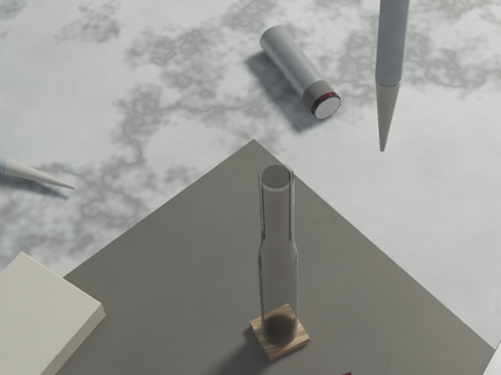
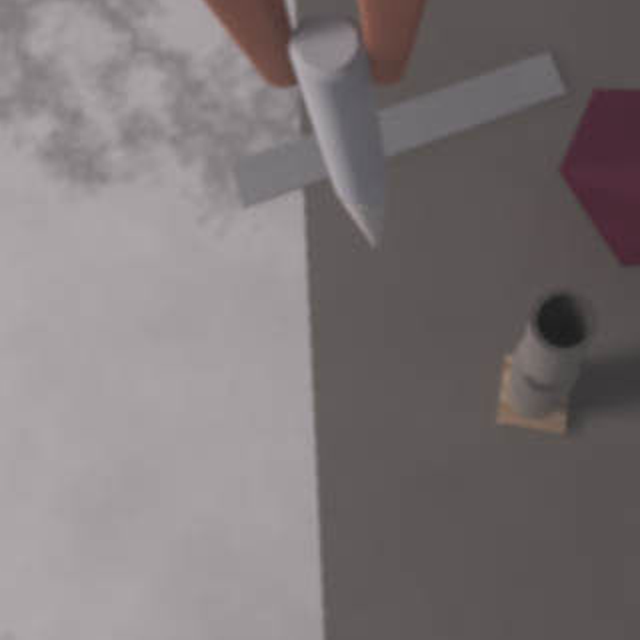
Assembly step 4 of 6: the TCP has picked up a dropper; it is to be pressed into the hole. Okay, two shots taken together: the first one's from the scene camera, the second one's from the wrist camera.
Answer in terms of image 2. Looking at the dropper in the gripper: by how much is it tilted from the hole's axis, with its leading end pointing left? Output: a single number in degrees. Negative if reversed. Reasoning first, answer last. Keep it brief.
Leading end at (376, 242)
50 mm back along its center line: (358, 168)
If it were straight, that would be at (345, 166)
The difference has a component of 12.2 px right
At about 6.2 px/mm, that's 12.2 / 6.2 = 2.0 mm
Its back end leans asin(2.0 / 50) = 2° that way, so its leading end points left
Final answer: 2
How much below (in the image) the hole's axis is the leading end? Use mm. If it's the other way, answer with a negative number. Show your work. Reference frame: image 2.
Leading end at (376, 242), hole at (563, 321)
Gap along the axis ≈ 2.4 mm
Pushed straight in, it lands at (377, 245)
Its miss has a component of 76.2 px up in the image
Scale that way ≈ 4.78 px/mm
Offset = 76.2 / 4.78 = 15.9 mm
Final answer: -15.9
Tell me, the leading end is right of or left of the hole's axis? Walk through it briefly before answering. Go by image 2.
Leading end at (376, 242), hole at (563, 321)
Gap along the axis ≈ 2.4 mm
Pushed straight in, it lands at (377, 245)
Its miss has a component of 186.1 px left
Scale that way ≈ 4.86 px/mm
Offset = 186.1 / 4.86 = 38.3 mm
Final answer: Left
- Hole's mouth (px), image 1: (276, 176)
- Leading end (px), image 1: (382, 149)
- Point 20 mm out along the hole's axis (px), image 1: (275, 144)
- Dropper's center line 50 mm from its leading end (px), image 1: (389, 62)
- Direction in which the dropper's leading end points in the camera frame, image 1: [0.07, 0.55, 0.83]
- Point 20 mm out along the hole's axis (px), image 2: (571, 302)
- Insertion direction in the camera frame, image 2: [0.01, 0.30, 0.95]
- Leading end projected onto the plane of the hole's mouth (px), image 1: (381, 153)
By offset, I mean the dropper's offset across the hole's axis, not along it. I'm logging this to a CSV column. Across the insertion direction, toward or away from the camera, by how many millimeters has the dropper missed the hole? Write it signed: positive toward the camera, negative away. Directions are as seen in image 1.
-13.6
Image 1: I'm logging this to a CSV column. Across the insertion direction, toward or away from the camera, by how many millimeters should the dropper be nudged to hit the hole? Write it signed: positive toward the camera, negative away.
13.6
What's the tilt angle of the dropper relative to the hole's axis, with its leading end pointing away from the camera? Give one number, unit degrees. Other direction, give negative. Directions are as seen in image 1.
1
